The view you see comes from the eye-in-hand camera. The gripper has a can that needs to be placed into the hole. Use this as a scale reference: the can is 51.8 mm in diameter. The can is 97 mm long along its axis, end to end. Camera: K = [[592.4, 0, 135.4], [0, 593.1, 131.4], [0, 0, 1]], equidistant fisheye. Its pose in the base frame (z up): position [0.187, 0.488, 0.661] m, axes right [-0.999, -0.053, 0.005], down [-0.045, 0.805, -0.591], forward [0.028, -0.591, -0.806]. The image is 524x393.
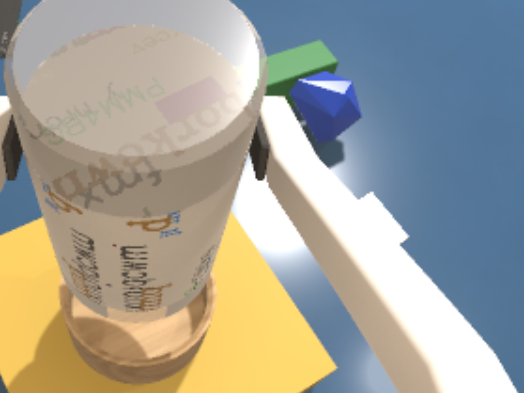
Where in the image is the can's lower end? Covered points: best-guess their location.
[135, 249]
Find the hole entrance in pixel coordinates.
[138, 290]
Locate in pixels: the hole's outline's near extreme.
[137, 357]
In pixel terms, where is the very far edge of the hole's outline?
[139, 228]
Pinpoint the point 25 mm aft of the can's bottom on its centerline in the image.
[135, 216]
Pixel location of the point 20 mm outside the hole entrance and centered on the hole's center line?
[138, 269]
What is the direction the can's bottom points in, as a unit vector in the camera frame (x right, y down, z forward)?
[0.00, 0.56, 0.83]
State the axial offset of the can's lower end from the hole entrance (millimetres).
31
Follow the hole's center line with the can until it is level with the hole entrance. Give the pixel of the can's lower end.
[135, 283]
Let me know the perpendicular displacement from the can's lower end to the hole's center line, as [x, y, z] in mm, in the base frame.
[-1.1, 2.6, 0.0]
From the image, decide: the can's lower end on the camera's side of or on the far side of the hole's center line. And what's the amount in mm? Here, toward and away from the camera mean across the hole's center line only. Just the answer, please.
3 mm to the far side
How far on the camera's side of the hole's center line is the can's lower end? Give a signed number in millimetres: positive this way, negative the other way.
-3
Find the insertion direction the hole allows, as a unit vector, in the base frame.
[0.00, 0.00, -1.00]
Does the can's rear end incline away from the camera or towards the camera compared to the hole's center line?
Towards
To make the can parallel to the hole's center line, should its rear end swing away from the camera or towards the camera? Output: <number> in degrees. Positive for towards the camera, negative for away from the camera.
-2
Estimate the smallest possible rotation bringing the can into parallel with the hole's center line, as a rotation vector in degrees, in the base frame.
[2, 0, 0]
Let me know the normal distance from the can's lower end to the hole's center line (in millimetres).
3
